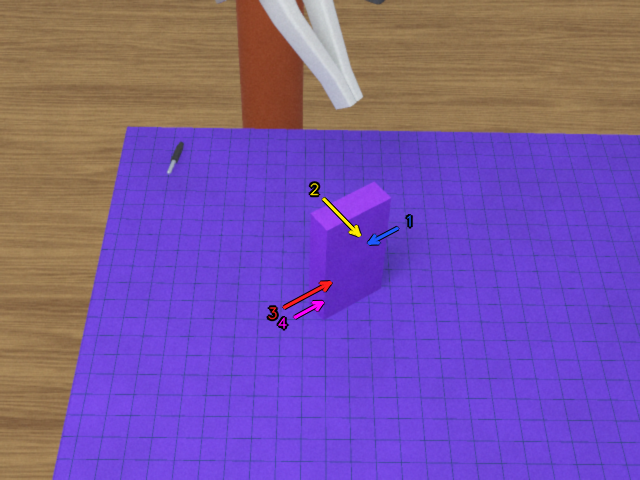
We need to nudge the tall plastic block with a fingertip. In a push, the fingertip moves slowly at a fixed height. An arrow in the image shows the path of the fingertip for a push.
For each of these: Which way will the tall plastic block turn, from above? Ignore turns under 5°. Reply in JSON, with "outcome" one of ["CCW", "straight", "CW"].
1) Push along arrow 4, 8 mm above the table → {"outcome": "straight"}
